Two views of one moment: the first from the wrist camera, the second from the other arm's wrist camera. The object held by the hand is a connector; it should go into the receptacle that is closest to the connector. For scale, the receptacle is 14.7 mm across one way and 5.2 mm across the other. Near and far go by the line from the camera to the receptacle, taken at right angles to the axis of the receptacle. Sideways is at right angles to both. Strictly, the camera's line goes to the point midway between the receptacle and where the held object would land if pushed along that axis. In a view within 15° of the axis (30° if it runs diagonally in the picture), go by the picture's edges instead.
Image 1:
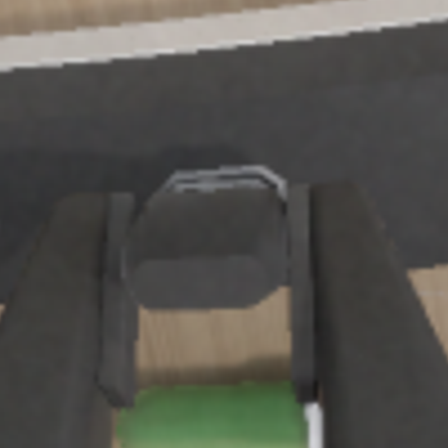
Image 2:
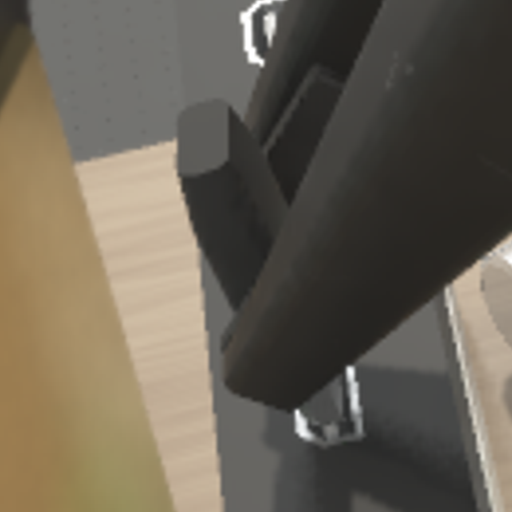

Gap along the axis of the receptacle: 1 mm
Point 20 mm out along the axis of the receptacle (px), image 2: (277, 254)
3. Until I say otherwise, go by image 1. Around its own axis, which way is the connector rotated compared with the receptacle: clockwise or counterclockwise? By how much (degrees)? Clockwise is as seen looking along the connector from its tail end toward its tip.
Clockwise, 3°
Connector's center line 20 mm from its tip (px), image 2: (254, 244)
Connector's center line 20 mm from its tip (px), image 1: (208, 243)
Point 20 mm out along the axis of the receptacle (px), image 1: (206, 256)
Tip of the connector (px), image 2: (322, 385)
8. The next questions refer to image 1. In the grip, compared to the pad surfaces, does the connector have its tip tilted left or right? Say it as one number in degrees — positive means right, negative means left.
-2
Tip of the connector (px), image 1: (219, 198)
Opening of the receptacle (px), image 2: (325, 394)
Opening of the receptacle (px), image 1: (220, 194)
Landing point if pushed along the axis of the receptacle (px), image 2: (325, 395)
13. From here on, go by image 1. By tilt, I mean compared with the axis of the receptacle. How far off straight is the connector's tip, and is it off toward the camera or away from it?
6°, away from the camera
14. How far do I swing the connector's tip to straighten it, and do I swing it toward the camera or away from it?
6°, toward the camera
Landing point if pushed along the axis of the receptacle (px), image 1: (220, 194)
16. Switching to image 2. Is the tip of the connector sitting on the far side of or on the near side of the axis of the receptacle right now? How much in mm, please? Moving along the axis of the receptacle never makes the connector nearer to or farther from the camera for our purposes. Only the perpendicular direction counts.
0 mm
